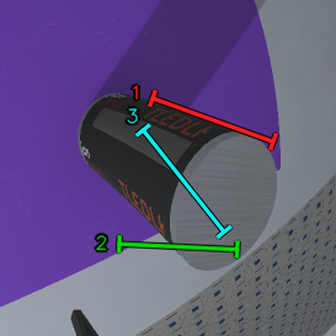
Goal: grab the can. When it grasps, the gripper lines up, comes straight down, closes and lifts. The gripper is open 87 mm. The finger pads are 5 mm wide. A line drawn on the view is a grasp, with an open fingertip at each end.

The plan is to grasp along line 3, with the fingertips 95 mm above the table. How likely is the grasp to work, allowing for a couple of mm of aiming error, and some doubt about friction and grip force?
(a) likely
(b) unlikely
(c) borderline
a
